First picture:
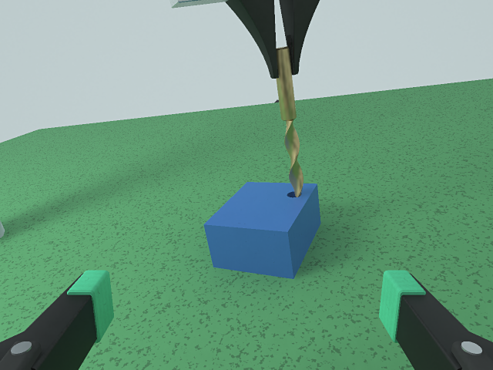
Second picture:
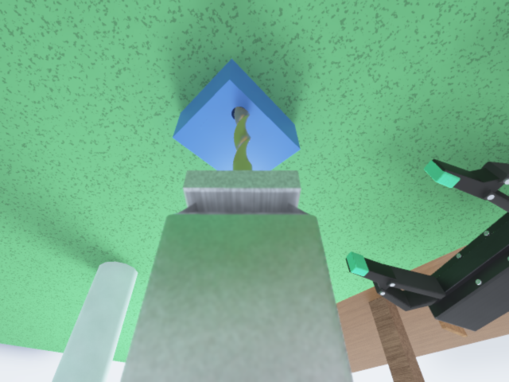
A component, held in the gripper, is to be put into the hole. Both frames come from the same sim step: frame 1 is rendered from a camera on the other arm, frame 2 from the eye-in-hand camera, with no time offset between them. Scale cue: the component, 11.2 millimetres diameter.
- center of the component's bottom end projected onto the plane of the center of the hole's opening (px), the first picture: [298, 194]
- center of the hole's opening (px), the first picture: [294, 194]
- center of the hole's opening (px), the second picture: [239, 113]
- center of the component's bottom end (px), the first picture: [298, 194]
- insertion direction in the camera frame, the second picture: [-0.01, -0.72, 0.70]
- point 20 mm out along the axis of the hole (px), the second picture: [238, 129]
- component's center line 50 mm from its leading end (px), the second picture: [242, 154]
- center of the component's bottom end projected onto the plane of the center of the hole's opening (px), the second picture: [242, 111]
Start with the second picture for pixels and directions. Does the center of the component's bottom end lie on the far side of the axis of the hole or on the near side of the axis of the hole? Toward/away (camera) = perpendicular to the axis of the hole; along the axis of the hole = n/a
near side
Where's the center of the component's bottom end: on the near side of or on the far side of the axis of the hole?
near side
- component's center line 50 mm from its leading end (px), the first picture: [290, 133]
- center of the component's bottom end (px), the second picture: [242, 111]
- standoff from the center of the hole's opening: 0.3 mm
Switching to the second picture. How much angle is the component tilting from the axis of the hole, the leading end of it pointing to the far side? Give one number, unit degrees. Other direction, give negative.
-1
